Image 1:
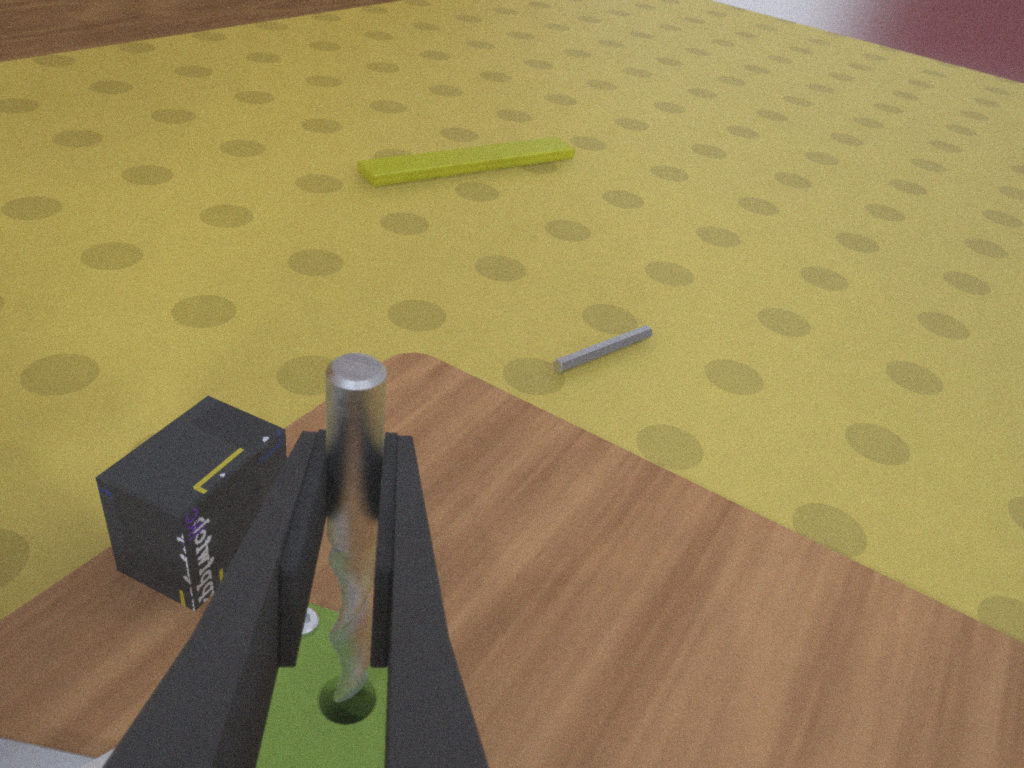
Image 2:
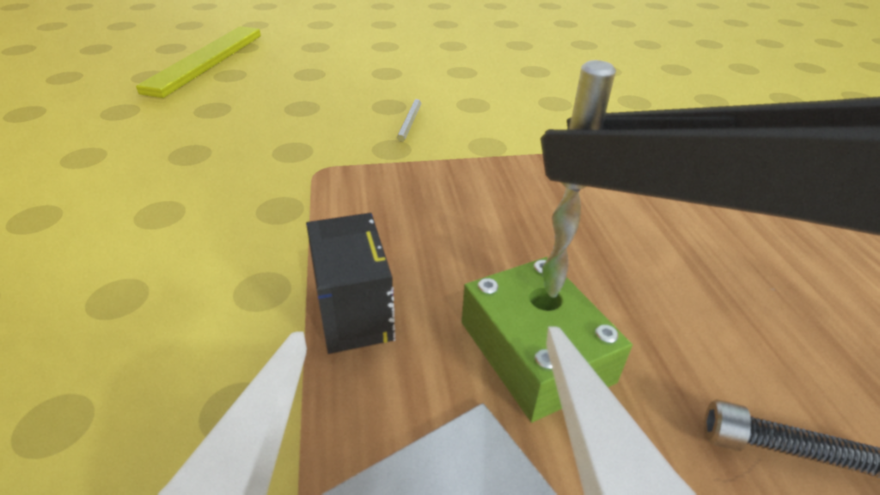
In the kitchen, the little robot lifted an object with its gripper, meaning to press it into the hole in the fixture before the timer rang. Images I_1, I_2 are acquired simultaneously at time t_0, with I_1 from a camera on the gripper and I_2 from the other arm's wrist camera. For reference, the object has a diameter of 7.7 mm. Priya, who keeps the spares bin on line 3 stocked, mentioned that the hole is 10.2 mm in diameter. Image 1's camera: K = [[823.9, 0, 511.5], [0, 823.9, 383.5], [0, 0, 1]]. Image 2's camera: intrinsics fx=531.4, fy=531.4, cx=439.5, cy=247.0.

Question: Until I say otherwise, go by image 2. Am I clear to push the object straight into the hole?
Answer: Yes. It's lined up and straight, so push it straight in.

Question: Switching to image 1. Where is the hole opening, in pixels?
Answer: (347, 697)

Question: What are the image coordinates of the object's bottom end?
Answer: (350, 686)

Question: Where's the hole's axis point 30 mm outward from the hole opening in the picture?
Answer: (349, 589)

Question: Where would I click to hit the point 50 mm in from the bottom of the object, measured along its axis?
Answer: (354, 479)

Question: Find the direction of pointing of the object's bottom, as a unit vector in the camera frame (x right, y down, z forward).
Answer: [-0.13, 0.80, 0.59]

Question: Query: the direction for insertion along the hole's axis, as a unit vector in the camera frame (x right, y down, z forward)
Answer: [-0.13, 0.80, 0.59]

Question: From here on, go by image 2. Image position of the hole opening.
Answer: (545, 298)

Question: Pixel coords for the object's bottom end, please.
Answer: (550, 288)

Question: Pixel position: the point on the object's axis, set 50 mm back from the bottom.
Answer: (582, 143)

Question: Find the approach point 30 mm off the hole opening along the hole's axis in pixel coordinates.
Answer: (562, 221)

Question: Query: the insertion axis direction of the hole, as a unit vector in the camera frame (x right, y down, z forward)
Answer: [-0.03, 0.77, 0.64]

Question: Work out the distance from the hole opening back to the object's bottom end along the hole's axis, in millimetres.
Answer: 4.4 mm

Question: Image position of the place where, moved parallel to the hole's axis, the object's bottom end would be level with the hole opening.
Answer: (548, 298)

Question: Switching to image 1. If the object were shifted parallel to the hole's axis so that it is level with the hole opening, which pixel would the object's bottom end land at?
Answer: (350, 700)
